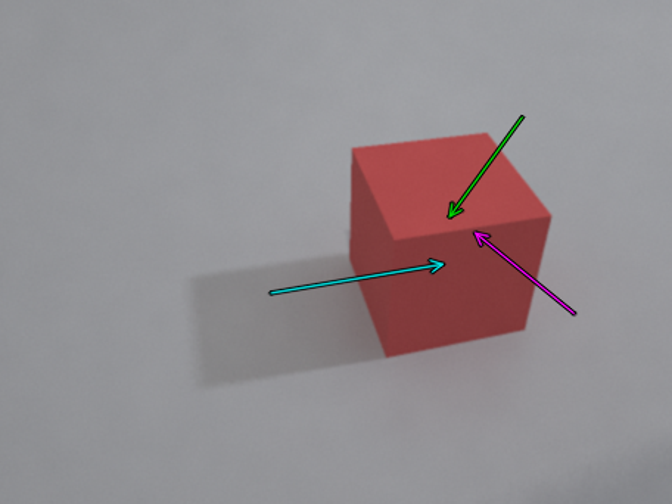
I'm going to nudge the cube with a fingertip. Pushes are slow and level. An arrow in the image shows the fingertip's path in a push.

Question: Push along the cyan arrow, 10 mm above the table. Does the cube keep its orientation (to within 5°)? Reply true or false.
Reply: true
